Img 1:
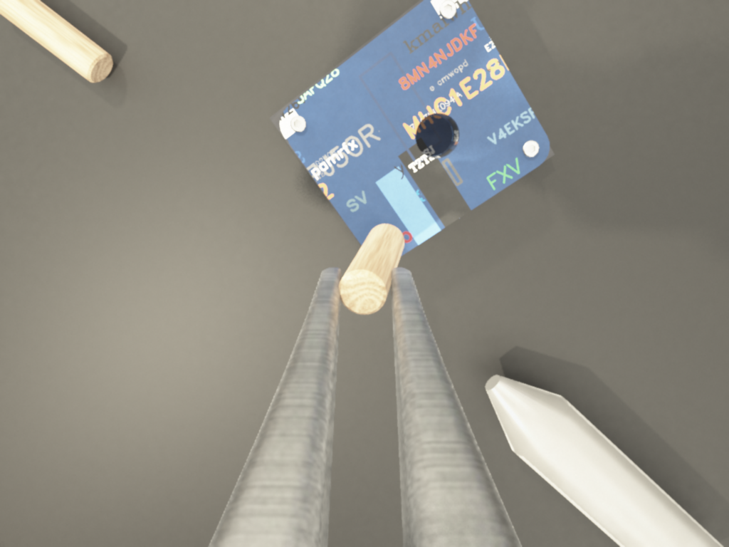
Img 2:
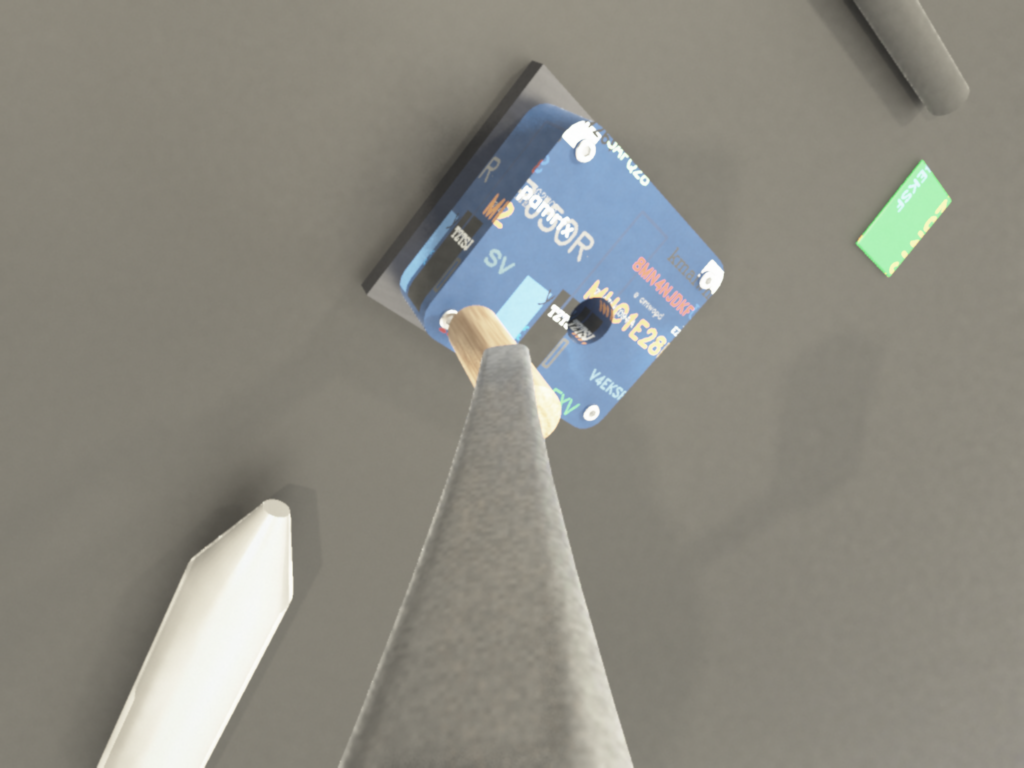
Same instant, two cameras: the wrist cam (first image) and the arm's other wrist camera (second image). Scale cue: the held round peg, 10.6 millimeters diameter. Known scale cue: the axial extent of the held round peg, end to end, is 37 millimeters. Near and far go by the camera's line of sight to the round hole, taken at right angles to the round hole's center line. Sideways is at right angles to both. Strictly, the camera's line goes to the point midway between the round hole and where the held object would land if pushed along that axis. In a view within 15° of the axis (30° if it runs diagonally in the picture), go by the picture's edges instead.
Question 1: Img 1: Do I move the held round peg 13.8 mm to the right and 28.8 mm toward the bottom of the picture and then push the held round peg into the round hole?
No. That move goes the wrong way. Tilt the held round peg's tail end 7° to the right and 5° toward the top of the picture, pivoting on its tip. Shift the held round peg 13.8 mm to the right and 28.8 mm toward the top of the picture. Then slide it straight in.

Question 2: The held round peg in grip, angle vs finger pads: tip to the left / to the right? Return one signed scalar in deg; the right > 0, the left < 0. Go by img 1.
10

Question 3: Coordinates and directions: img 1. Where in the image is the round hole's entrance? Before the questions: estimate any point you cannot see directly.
[437, 135]

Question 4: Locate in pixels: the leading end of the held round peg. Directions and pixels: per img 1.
[386, 241]

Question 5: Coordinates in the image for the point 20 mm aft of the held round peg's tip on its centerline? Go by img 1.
[374, 265]

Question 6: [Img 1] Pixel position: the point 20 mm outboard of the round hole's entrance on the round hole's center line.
[444, 136]

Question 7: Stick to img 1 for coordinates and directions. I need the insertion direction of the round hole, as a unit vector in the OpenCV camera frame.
[0.06, -0.28, 0.96]

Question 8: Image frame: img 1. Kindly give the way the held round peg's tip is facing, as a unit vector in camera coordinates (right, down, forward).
[0.18, -0.37, 0.91]

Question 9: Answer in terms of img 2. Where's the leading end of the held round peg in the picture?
[473, 329]

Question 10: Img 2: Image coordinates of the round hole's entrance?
[590, 321]

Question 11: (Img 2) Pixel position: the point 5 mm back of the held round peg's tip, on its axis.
[479, 338]

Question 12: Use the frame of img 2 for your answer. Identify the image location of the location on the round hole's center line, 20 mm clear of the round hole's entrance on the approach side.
[637, 363]

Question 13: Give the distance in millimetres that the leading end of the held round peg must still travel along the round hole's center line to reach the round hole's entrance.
6.3 mm

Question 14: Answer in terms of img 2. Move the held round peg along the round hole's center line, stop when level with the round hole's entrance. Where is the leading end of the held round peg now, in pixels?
[462, 315]

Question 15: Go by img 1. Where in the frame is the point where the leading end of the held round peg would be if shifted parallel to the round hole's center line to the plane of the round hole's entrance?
[386, 236]
